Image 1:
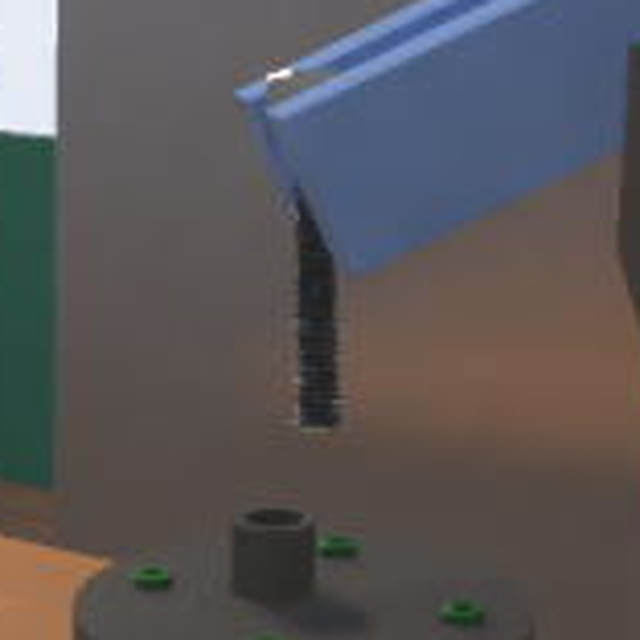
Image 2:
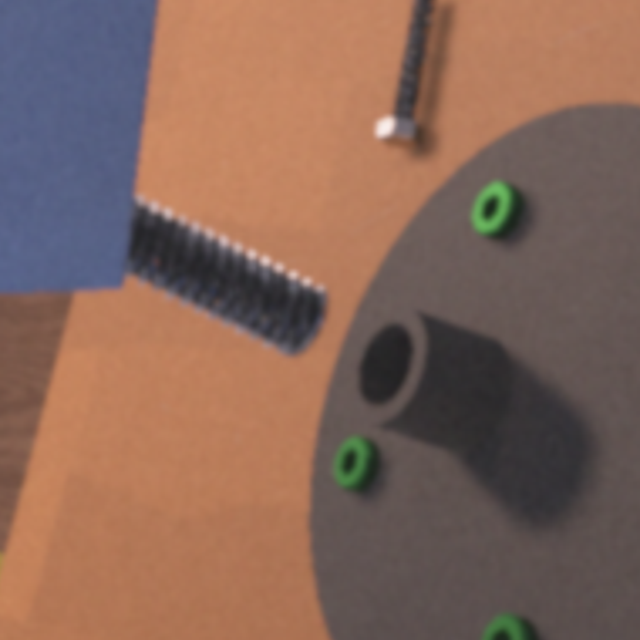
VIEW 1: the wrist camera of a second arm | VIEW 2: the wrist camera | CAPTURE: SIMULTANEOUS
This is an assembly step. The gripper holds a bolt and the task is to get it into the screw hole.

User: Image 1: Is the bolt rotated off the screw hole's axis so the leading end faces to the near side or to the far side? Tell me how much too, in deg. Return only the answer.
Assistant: near side, 11°
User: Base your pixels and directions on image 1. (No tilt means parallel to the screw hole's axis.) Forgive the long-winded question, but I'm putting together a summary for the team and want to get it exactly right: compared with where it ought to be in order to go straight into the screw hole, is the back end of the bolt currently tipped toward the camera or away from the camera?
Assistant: Away
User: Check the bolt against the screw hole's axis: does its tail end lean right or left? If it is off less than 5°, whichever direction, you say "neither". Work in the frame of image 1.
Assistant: neither
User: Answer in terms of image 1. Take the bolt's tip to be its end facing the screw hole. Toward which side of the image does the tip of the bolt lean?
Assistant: Right
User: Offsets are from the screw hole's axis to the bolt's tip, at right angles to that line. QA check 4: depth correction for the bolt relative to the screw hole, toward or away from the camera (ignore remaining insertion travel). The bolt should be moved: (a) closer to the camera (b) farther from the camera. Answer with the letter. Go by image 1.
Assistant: b
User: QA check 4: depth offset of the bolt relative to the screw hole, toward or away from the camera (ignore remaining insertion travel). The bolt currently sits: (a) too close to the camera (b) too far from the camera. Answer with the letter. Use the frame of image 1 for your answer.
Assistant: a
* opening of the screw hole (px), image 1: (273, 517)
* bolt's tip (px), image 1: (319, 429)
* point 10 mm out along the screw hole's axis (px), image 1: (274, 432)
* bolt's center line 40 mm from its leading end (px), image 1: (312, 79)
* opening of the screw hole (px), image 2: (385, 364)
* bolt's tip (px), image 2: (308, 324)
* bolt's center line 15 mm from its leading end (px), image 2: (134, 237)
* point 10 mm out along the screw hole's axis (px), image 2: (280, 327)
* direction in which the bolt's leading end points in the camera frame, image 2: [0.89, 0.44, 0.13]
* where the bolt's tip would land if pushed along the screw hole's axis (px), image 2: (433, 368)
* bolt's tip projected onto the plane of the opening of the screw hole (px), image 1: (317, 527)
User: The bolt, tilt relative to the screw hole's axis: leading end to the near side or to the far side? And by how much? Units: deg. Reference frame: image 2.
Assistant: near side, 9°
